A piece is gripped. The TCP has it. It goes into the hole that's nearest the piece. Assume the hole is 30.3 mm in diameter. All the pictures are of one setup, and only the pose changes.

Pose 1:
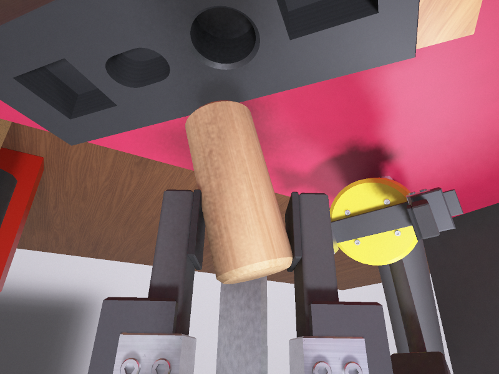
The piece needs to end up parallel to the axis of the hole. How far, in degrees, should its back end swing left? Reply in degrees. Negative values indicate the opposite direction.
+16
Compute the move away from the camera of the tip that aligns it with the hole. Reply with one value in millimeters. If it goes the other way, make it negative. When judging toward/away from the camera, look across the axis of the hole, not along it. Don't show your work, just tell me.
-4.0
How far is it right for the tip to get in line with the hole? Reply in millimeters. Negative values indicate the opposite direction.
-0.4
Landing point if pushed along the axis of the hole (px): (223, 48)

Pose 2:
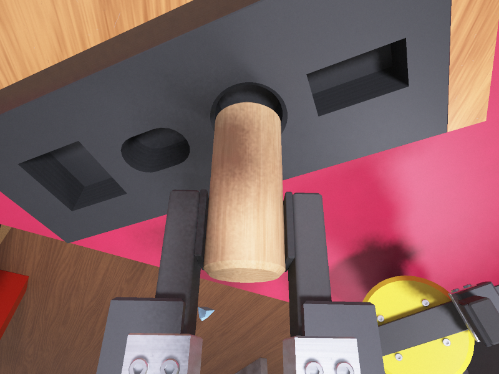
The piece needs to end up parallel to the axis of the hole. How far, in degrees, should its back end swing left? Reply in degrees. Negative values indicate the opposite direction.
-2
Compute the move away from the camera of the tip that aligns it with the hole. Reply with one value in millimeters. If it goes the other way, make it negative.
+2.6
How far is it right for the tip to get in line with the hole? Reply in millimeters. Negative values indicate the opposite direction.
+0.4
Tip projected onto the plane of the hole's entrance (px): (247, 113)

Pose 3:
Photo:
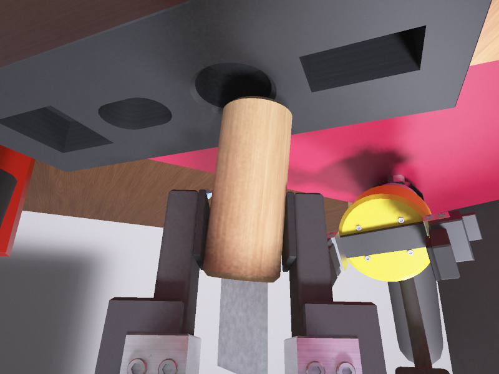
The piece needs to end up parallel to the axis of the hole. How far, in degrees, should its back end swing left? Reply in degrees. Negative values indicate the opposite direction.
-4
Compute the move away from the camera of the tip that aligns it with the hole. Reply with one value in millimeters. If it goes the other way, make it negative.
-3.2
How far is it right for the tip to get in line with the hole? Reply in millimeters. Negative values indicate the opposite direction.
-10.0
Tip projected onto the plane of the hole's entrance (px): (258, 98)

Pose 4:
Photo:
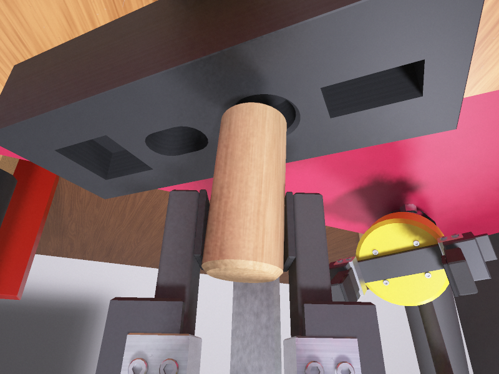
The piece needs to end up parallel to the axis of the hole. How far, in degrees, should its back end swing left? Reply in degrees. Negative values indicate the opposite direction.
-3
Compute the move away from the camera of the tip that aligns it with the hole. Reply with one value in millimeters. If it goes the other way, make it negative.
+10.3
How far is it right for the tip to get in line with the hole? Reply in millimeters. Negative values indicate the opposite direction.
+4.1
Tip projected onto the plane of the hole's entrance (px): (254, 105)
